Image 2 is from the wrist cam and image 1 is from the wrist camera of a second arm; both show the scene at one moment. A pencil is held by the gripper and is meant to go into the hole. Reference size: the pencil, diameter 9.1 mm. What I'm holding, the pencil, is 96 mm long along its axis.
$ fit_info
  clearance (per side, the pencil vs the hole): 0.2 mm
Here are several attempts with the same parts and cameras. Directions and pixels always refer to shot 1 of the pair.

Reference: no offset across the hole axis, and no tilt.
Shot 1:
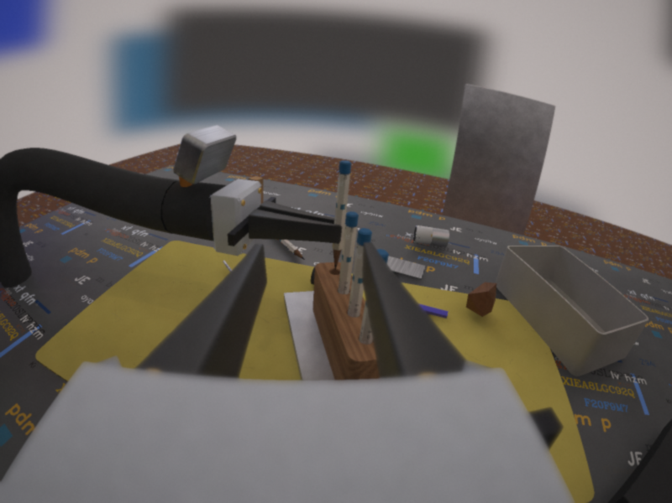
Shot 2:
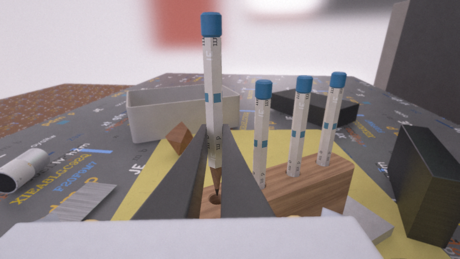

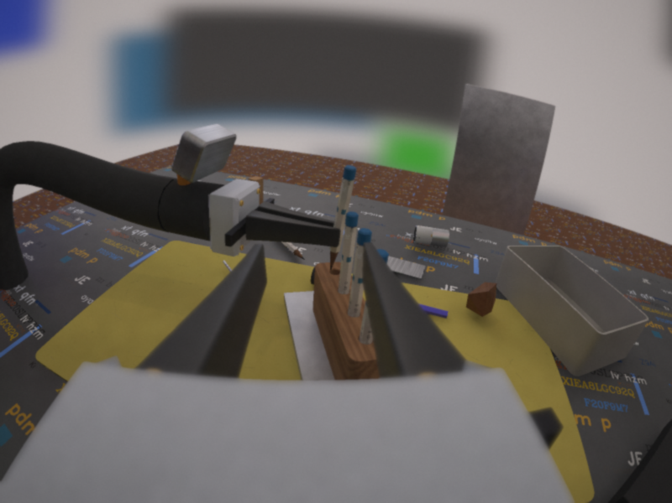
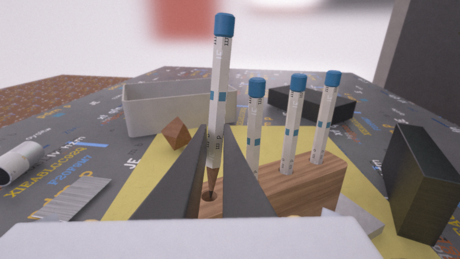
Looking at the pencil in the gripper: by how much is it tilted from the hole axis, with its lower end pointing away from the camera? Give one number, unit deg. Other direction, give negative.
6
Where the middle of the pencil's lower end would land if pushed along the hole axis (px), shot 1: (330, 271)
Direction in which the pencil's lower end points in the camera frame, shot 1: [-0.16, 0.82, 0.55]

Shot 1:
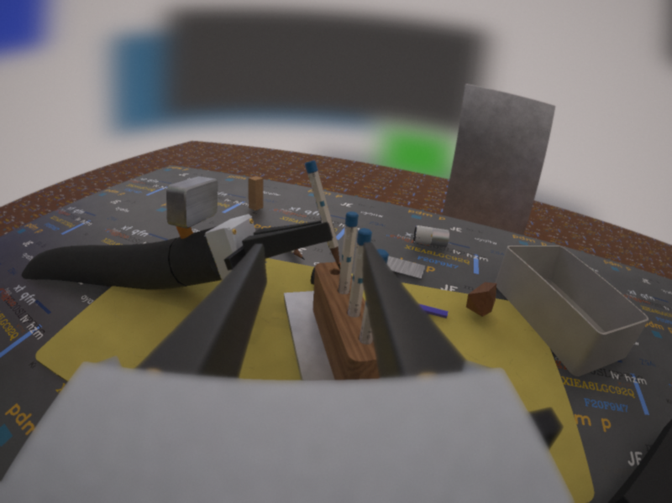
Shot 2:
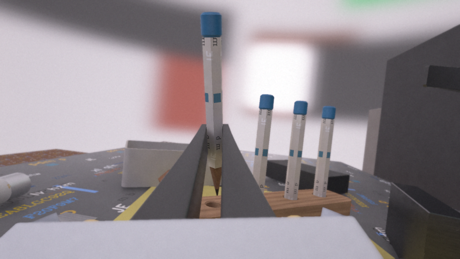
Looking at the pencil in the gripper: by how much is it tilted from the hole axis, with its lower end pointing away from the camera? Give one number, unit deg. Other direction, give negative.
-10
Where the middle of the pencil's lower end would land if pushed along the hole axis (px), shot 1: (339, 273)
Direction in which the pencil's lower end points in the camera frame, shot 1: [0.26, 0.92, 0.28]

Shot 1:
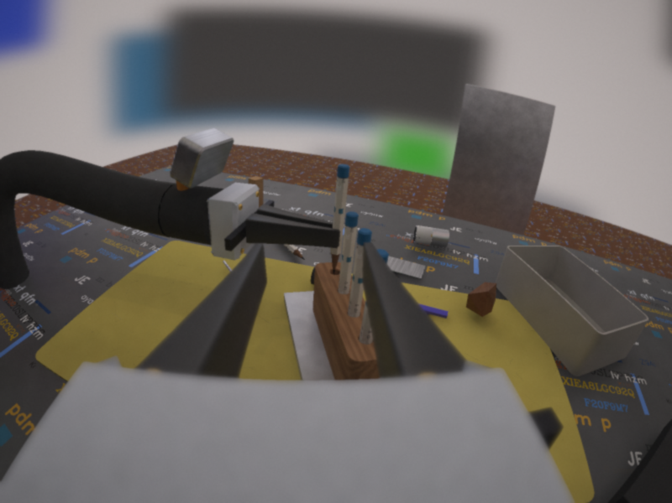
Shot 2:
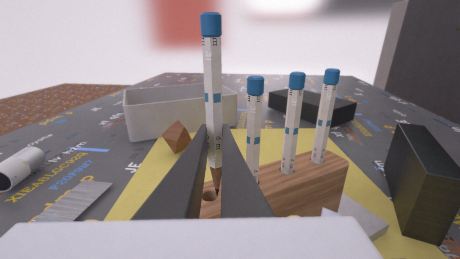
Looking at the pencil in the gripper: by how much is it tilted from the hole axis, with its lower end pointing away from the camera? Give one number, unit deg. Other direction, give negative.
0
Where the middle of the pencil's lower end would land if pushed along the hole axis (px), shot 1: (333, 274)
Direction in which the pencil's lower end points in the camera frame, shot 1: [-0.08, 0.88, 0.47]
